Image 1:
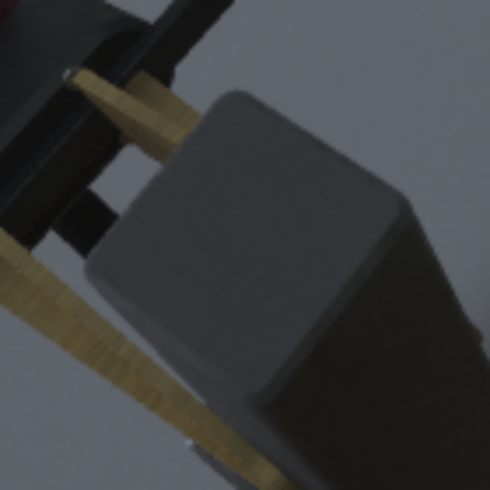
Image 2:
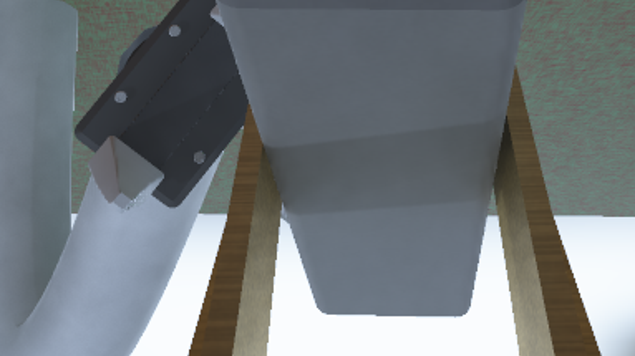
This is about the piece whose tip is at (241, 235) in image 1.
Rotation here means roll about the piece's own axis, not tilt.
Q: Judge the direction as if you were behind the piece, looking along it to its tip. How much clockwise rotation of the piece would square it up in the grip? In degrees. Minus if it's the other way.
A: -3
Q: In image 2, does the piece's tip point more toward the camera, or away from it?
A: away
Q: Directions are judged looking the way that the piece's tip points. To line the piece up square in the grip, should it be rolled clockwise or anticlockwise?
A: anticlockwise
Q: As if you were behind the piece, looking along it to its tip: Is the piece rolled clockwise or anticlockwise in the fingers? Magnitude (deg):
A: clockwise, 3 degrees
